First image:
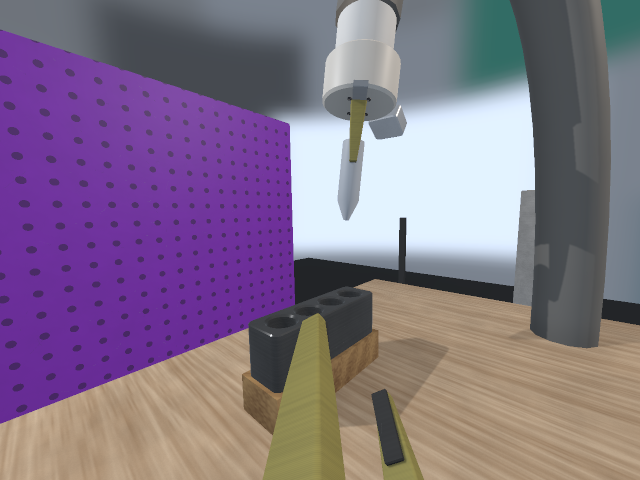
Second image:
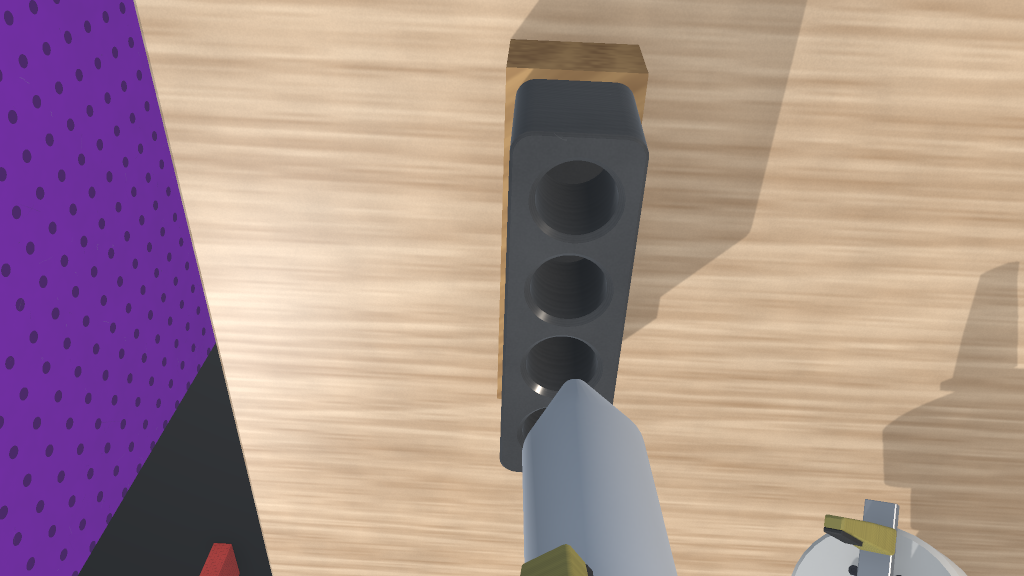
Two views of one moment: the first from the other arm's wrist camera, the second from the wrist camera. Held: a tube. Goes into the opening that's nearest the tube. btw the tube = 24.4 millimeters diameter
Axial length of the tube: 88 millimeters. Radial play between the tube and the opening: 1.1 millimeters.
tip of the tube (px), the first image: [345, 220]
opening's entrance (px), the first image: [349, 293]
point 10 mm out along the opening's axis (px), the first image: [349, 284]
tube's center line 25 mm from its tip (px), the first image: [348, 198]
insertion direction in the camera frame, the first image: [0.02, 0.99, 0.12]
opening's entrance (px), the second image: [576, 201]
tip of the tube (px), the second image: [574, 390]
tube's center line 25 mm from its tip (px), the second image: [584, 464]
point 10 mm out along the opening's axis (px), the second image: [577, 217]
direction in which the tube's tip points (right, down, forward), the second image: [0.00, -0.46, 0.89]
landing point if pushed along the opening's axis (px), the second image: [567, 207]
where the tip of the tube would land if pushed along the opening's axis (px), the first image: [346, 293]
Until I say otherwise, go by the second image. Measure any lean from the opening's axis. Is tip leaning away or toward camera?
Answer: away
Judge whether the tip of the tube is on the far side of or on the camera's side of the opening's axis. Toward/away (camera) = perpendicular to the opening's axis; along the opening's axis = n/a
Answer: far side
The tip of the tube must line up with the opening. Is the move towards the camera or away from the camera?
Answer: towards
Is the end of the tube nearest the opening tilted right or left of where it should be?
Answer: left
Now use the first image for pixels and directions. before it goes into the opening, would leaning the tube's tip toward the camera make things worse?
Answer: yes
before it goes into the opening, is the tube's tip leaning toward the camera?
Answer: yes
